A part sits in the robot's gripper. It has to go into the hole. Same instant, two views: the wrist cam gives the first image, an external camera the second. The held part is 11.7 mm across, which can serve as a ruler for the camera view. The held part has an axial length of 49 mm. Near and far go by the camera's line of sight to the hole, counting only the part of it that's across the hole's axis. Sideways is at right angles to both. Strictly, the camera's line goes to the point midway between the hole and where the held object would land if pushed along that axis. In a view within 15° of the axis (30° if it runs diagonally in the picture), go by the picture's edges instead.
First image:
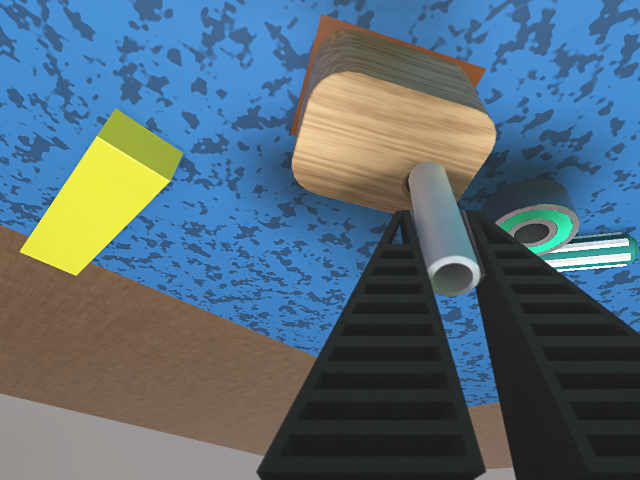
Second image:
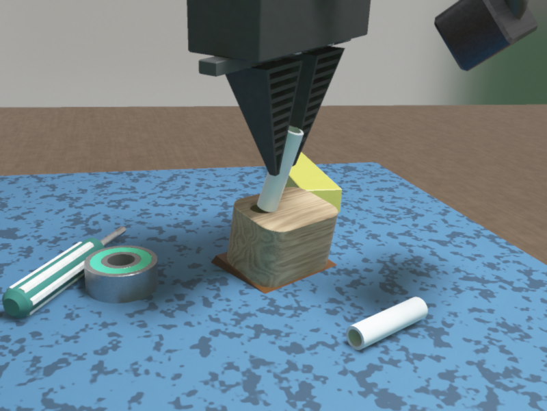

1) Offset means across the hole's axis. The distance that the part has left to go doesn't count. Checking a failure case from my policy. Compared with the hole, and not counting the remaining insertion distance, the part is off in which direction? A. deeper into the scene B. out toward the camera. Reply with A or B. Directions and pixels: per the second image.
B
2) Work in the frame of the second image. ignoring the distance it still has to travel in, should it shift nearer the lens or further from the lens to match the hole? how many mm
further from the lens, 1.8 mm
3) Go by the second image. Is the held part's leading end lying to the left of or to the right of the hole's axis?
Right
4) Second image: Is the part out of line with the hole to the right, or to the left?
right
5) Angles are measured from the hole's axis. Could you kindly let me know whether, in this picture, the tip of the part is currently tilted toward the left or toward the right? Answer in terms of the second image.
The tip is tilted toward the left.
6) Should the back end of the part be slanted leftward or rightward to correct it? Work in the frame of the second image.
It should be slanted leftward.
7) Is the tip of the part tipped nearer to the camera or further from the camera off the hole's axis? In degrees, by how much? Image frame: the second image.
Further, 1°
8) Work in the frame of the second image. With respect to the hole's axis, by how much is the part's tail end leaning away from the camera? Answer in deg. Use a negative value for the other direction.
-1
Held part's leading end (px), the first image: [427, 178]
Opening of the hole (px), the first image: [424, 184]
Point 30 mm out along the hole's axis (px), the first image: [440, 249]
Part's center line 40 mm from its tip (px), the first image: [446, 254]
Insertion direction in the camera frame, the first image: [0.04, -0.69, 0.72]
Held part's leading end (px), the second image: [266, 206]
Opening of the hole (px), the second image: [260, 207]
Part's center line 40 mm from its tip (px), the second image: [288, 144]
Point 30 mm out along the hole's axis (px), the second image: [267, 159]
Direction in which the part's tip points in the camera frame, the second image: [-0.30, 0.84, 0.45]
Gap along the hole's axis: 2.1 mm
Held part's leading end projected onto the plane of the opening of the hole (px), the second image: [266, 209]
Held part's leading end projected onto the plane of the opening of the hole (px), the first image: [426, 174]
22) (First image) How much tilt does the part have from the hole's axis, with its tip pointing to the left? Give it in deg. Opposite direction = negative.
0
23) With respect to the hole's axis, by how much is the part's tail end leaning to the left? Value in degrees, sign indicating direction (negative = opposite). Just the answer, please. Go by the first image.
0
